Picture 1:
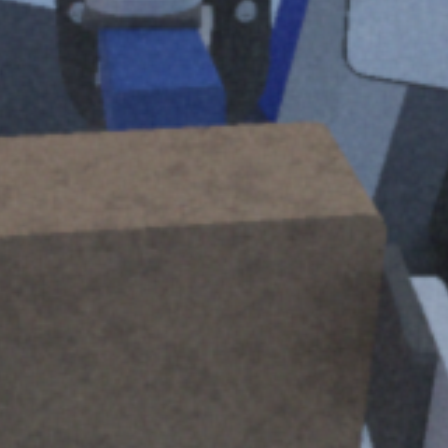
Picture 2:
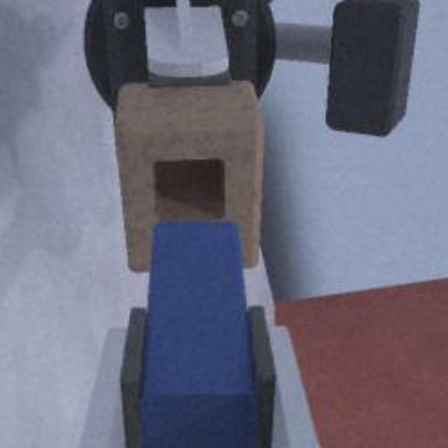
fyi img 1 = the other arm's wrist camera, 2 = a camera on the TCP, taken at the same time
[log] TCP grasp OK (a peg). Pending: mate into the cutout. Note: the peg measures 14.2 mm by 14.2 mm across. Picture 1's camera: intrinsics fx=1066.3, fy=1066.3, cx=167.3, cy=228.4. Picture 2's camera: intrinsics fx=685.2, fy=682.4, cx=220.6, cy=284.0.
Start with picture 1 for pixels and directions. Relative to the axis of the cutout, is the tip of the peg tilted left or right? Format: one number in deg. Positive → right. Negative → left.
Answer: 0
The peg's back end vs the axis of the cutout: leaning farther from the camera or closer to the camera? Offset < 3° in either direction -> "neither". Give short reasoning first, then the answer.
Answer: Tip at x=169, y=140
30 mm back along its center line: x=148, y=61
If it were straight, that would be at x=145, y=55
The difference has a component of 6.6 px farther from the camera
At about 6.21 px/mm, that's 6.6 / 6.21 = 1.1 mm
Its back end leans asin(1.1 / 30) = 2° that way, so its tip points closer to the camera
Final answer: neither
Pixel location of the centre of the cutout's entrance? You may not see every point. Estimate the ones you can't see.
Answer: x=179, y=250
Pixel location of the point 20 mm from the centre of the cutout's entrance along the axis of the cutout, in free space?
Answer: x=158, y=165
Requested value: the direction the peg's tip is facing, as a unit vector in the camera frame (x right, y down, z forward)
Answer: [0.11, 0.47, -0.87]
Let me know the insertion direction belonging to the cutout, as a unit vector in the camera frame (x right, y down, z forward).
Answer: [0.12, 0.50, -0.86]
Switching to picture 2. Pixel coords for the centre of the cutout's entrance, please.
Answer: x=189, y=191
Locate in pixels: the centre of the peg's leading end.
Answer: x=196, y=256
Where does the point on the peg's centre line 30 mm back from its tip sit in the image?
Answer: x=198, y=381
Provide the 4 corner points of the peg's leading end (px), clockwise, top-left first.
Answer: x=152, y=221, x=238, y=220, x=236, y=288, x=156, y=289
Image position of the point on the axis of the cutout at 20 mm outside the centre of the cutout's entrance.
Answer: x=193, y=247
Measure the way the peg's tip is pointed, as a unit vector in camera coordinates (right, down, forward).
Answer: [-0.04, -0.60, 0.80]
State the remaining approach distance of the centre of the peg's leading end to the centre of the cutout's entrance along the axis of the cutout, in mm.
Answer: 26.0 mm
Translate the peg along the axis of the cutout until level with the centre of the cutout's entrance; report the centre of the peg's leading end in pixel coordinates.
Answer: x=190, y=182
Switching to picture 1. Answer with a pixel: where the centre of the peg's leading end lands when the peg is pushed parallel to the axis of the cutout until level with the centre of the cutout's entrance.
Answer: x=199, y=246
